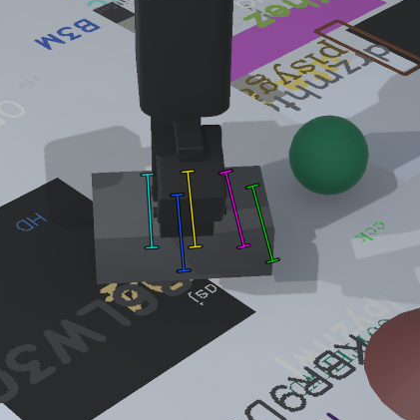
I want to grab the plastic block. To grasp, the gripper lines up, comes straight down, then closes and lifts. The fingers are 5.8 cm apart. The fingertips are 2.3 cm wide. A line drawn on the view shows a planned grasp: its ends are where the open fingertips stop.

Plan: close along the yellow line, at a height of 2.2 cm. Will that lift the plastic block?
Yes.
